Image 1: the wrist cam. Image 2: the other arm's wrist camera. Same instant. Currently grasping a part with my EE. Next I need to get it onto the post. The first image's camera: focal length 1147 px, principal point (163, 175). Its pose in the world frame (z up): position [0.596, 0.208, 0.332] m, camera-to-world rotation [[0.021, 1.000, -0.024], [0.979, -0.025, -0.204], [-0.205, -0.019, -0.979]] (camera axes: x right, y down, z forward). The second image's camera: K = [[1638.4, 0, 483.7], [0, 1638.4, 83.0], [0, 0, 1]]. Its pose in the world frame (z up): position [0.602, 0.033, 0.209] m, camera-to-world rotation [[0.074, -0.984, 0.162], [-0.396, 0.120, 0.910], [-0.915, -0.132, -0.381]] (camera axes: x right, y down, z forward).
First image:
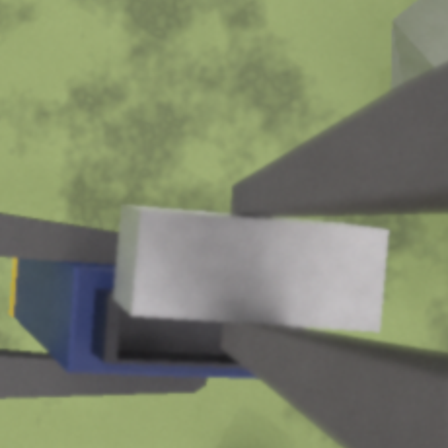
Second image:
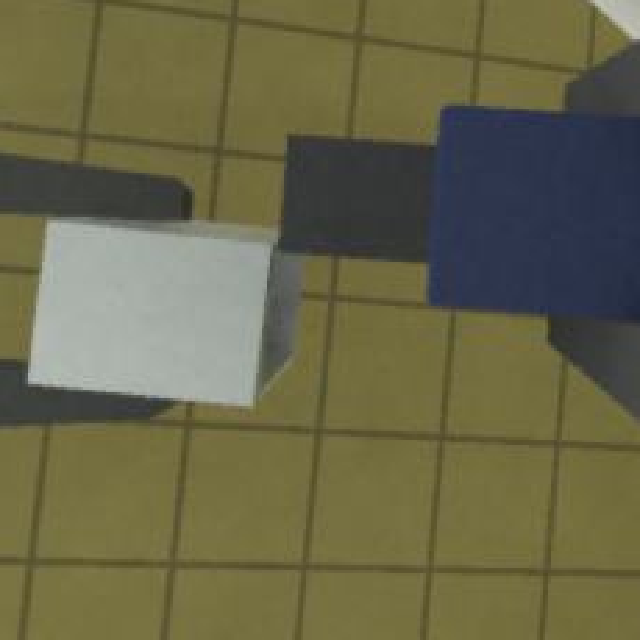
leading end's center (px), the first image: (229, 260)
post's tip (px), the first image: (206, 333)
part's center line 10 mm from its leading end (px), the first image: (245, 265)
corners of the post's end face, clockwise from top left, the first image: (108, 294), (303, 304), (299, 370), (104, 363)
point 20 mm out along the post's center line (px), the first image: (245, 349)
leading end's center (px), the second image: (285, 310)
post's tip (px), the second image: (306, 194)
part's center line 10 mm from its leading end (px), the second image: (178, 298)
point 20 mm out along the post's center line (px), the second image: (91, 179)
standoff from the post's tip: 1 mm
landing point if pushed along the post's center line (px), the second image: (300, 311)
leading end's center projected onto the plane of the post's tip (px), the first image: (227, 259)
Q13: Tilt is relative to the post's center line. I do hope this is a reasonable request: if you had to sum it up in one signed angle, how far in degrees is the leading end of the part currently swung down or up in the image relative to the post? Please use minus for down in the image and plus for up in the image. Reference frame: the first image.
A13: +3°
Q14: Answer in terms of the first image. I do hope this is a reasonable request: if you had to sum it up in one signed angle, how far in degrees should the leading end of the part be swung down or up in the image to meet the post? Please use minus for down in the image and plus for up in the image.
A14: -3°
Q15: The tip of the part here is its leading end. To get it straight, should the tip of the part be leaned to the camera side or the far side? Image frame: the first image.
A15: Lean it 2° to the camera side.
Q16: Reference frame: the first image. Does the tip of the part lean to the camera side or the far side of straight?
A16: It leans to the far side, by 2°.
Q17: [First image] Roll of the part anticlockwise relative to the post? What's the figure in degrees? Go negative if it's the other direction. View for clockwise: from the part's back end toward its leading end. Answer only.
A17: -1
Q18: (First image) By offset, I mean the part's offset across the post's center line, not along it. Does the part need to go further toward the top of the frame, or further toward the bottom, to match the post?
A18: Further toward the bottom
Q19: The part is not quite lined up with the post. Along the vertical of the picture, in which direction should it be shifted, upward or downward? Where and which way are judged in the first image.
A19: Downward
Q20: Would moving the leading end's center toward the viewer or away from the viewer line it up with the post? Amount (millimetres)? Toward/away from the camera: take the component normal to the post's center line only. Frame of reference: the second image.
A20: 3 mm toward
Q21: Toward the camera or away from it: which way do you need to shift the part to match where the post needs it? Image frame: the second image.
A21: Toward
